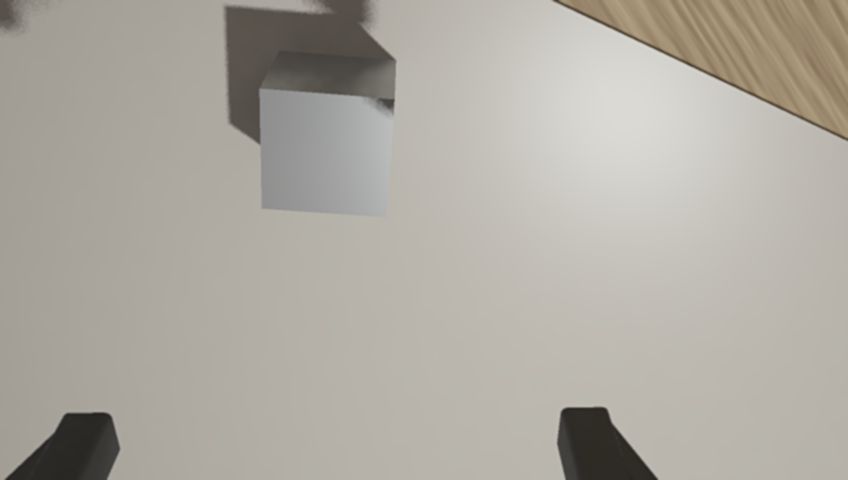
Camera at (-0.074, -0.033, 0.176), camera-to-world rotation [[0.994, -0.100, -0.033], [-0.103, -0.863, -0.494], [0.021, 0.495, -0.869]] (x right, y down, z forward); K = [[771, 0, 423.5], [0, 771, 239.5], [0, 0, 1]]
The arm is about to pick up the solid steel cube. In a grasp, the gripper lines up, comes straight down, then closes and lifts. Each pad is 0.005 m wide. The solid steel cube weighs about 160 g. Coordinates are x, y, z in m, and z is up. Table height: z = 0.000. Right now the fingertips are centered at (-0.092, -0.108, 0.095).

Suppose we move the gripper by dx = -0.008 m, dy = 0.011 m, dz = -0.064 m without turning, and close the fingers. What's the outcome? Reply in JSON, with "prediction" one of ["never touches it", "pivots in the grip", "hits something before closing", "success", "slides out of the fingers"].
{"prediction": "never touches it"}

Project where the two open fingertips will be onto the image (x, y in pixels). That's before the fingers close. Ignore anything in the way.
(166, 172) and (467, 171)

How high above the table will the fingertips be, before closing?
0.031 m

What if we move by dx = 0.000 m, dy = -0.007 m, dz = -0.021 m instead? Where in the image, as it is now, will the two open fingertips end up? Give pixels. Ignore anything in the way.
(170, 374) and (537, 370)

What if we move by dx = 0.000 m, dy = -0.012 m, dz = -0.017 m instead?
(173, 411) and (541, 407)

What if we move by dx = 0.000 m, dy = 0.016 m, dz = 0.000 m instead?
(80, 338) and (555, 333)
